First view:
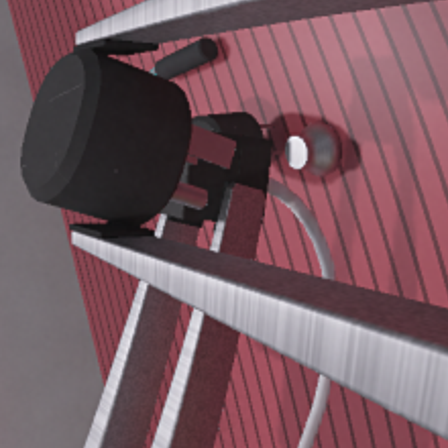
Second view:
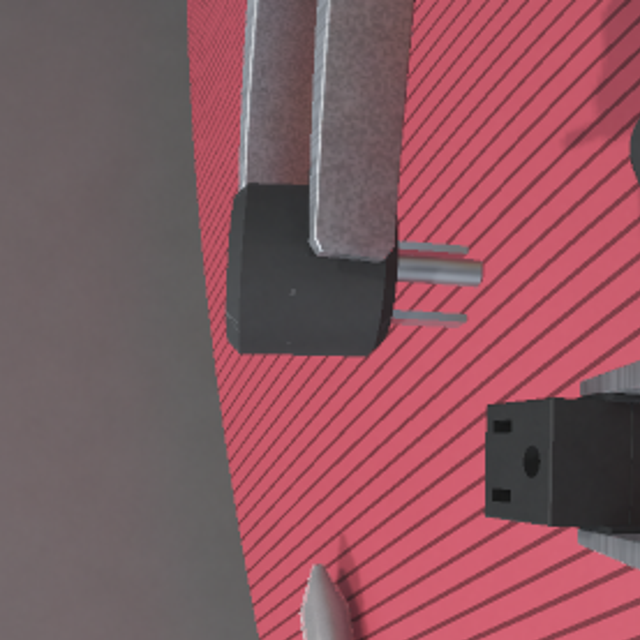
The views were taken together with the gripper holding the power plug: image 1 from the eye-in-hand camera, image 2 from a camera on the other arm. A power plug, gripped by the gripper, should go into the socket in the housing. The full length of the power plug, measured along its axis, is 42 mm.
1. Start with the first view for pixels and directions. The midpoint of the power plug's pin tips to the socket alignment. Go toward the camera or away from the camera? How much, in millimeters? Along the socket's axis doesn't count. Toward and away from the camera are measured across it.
away, 32 mm
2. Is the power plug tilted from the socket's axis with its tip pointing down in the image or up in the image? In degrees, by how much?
down, 11°
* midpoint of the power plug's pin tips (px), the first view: (209, 175)
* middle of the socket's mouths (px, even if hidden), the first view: (165, 170)
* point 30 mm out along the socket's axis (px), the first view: (67, 162)
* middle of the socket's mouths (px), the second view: (515, 461)
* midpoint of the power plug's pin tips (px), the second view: (472, 281)
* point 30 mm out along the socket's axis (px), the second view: (353, 459)
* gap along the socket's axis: 9 mm
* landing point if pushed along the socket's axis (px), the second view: (514, 286)
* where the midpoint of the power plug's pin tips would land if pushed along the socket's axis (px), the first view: (237, 178)
